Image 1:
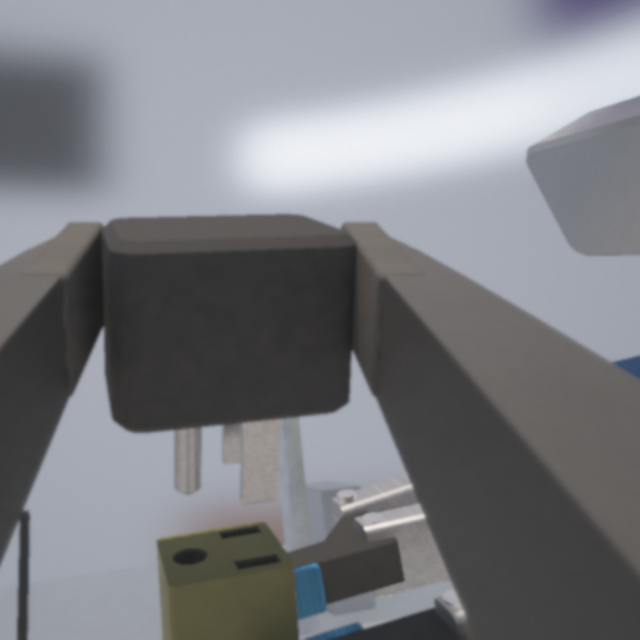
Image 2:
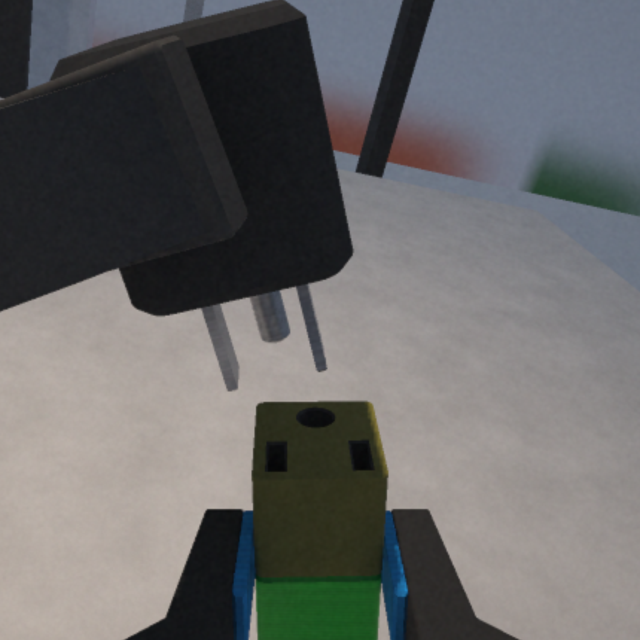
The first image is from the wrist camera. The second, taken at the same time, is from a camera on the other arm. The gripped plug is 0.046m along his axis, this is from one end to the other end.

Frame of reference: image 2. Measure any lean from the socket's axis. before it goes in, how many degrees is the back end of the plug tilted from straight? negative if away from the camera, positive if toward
+2°
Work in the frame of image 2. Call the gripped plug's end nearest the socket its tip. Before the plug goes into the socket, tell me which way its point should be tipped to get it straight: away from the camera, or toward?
Toward
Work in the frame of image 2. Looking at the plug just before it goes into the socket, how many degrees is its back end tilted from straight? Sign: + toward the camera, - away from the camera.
+2°
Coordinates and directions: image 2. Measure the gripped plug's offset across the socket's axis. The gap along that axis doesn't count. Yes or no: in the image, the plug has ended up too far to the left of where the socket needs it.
Yes
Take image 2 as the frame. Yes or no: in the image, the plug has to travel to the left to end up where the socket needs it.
No
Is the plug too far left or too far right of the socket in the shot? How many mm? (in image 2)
Left, 6 mm
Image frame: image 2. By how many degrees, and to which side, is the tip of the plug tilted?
13° to the right
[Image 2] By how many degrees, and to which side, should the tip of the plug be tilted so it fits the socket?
13° to the left
